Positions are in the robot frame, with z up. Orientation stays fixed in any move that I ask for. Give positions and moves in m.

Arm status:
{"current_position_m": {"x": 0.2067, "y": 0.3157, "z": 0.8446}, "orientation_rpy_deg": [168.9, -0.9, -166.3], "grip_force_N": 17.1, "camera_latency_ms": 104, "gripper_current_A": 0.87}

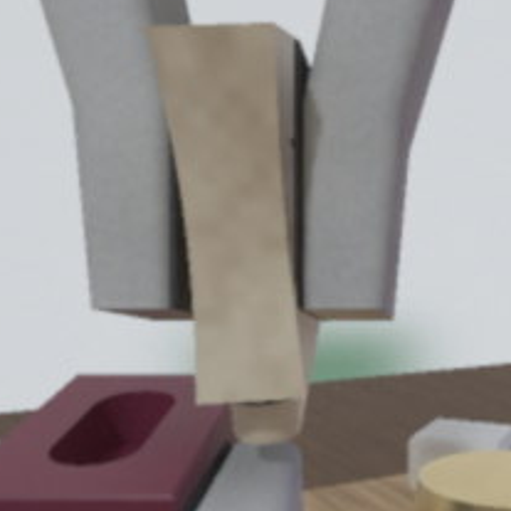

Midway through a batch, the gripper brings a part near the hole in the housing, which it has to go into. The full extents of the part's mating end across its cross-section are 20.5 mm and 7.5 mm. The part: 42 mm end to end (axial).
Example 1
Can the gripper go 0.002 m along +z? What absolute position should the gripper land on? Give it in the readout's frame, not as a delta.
{"x": 0.2067, "y": 0.3157, "z": 0.8466}
